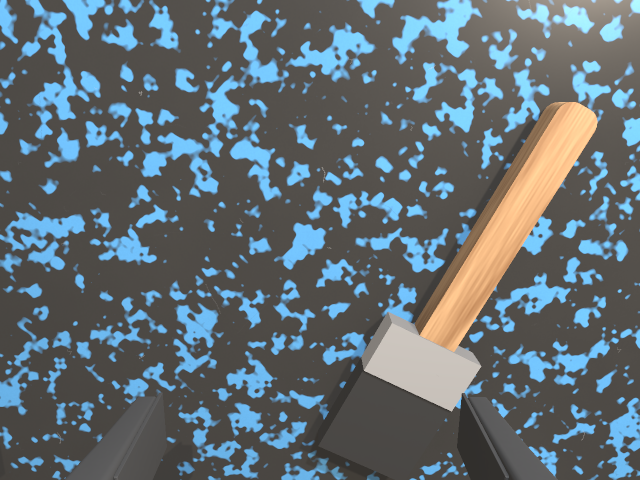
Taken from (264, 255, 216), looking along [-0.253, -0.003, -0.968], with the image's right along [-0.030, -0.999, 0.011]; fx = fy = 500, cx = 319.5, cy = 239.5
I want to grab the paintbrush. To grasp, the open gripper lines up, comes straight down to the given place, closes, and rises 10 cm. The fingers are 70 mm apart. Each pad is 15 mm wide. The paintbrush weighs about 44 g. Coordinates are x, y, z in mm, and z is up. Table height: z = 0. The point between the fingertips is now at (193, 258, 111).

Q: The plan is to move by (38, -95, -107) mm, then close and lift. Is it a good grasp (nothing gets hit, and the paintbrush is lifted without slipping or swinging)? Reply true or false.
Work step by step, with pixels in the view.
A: Open fingertips: (452, 182) and (615, 183)
Their height above the table: 5 mm
Way in: clear.
The fingers overlap it by 7 mm from their tips.
Width at the pads: 27 mm
Once gripped, the pads press on it head-on.
Weight: about 44 g
Center of mass: (436, 333), 77 mm horizontally from the middle of where it's gripped
The pads can hold that.
Answer: true
